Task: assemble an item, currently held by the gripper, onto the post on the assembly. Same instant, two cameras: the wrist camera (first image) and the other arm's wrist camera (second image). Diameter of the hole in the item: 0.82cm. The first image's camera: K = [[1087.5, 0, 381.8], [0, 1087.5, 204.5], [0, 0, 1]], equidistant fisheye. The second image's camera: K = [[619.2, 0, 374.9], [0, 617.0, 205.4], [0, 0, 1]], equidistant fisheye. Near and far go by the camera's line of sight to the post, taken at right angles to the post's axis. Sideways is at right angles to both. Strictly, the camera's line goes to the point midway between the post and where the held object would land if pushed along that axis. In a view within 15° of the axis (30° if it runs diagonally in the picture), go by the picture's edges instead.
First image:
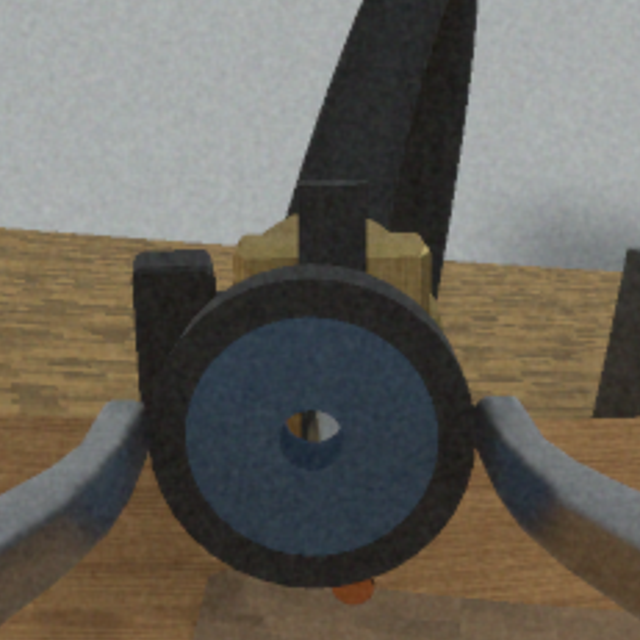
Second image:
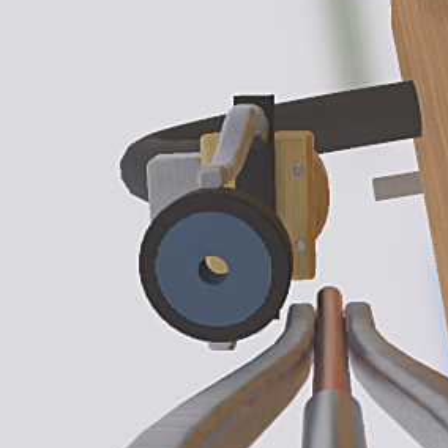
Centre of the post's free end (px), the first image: (353, 587)
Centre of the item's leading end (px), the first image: (314, 413)
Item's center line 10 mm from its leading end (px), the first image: (311, 437)
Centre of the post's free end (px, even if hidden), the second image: (329, 297)
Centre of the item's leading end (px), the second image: (212, 270)
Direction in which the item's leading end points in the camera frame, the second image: [0.08, 0.17, -0.98]
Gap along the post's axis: 8.0 mm
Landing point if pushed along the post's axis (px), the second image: (207, 278)
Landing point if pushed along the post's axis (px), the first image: (313, 397)

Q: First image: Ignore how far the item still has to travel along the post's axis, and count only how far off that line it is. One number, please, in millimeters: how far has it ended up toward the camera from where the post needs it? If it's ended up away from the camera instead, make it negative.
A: +31.0 mm

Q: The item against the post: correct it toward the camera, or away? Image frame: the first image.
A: away

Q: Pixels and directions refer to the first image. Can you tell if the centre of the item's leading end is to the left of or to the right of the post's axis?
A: Left

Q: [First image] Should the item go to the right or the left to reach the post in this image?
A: The right

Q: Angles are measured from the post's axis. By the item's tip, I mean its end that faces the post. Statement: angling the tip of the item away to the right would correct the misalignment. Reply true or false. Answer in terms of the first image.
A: false

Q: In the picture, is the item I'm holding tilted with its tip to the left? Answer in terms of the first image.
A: No
